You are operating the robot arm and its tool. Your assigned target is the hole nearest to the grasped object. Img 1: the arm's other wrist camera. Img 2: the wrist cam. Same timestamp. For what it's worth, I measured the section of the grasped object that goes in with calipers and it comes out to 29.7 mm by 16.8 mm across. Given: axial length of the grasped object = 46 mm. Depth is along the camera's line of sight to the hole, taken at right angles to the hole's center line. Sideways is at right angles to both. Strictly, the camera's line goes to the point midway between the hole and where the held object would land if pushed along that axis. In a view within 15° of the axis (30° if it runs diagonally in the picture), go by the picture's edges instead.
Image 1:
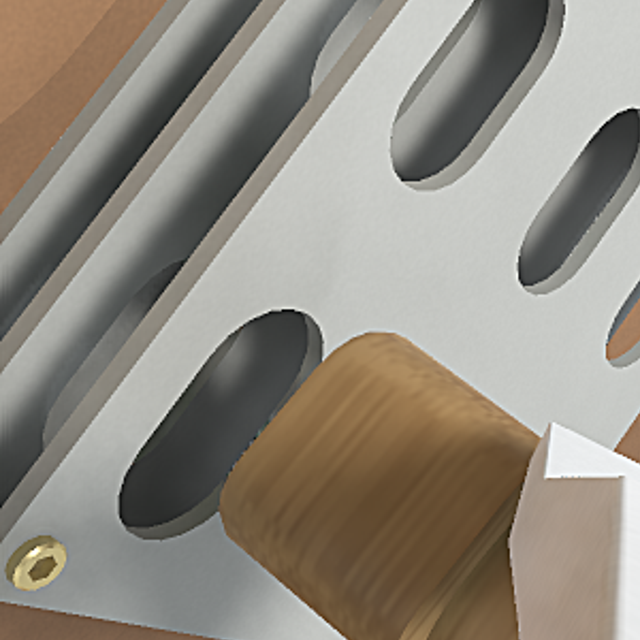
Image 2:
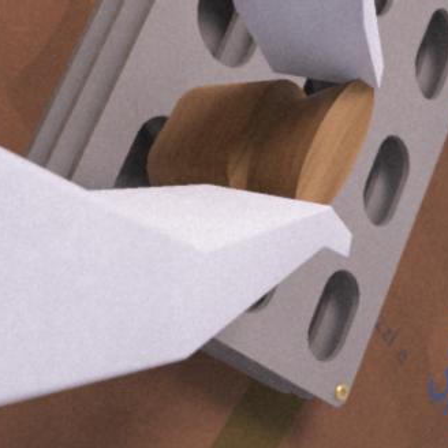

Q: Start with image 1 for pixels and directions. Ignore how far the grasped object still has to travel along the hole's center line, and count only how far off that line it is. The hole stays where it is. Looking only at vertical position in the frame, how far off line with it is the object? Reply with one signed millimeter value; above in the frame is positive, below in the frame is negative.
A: +5 mm

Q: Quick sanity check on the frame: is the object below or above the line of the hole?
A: Above

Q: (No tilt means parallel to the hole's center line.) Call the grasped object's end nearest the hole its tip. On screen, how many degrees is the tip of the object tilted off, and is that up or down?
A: 2°, up

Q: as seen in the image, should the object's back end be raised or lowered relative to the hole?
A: it should be raised.

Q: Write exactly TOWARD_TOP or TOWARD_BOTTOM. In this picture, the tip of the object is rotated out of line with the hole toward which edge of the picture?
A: TOWARD_TOP

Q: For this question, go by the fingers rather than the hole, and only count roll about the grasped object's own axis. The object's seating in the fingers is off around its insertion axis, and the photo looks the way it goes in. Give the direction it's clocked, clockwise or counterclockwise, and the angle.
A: clockwise, 21°

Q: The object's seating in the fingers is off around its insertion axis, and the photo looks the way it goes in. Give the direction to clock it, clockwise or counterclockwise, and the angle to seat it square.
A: counterclockwise, 21°

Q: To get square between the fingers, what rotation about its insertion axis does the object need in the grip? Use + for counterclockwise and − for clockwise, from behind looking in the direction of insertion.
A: 21°

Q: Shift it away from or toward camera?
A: Away

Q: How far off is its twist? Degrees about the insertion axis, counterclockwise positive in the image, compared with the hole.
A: -5
